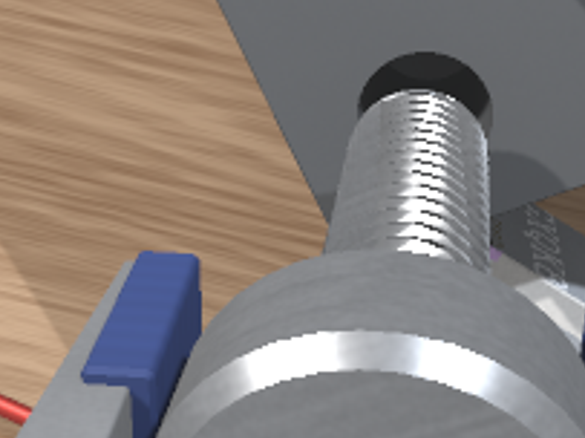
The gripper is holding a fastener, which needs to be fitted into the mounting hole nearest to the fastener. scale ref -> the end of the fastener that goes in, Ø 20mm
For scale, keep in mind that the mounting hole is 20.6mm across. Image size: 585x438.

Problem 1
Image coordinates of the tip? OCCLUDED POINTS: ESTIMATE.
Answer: (418, 151)
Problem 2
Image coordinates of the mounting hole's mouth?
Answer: (424, 116)
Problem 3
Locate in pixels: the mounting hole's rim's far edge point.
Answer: (421, 178)
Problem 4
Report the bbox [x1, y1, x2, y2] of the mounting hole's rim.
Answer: [356, 51, 493, 178]
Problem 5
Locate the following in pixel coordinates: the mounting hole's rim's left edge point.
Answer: (356, 113)
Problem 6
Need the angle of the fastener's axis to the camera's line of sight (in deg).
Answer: 24
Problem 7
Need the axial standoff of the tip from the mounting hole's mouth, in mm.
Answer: 12.1
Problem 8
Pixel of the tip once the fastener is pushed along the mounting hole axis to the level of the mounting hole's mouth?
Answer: (420, 119)
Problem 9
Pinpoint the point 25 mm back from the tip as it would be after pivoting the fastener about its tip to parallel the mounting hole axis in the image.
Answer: (414, 234)
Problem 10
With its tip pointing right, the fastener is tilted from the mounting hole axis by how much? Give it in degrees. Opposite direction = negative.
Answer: 1
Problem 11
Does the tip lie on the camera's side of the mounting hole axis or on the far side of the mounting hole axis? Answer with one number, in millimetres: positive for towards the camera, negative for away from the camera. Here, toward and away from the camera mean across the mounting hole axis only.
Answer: -0.5
